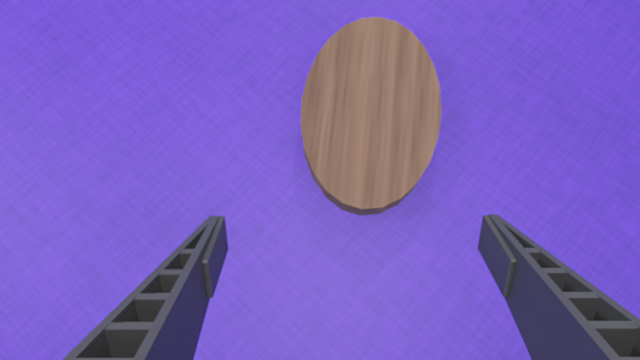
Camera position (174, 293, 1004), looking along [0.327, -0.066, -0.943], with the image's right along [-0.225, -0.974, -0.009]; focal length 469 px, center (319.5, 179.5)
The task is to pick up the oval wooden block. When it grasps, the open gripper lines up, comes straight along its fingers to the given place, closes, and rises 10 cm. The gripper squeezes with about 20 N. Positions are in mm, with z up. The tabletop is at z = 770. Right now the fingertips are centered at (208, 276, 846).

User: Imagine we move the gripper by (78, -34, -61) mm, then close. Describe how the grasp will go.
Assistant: It's held firmly, and lifts cleanly.

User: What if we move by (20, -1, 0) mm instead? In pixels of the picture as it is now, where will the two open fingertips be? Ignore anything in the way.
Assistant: (220, 179) and (463, 178)

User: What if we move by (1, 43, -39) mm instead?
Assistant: (142, 274) and (350, 273)

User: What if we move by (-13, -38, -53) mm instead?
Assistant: (338, 268) and (532, 267)

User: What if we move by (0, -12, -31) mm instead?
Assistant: (271, 243) and (484, 242)

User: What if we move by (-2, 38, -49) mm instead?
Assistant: (164, 281) and (363, 280)

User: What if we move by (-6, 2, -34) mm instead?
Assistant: (239, 266) and (452, 265)
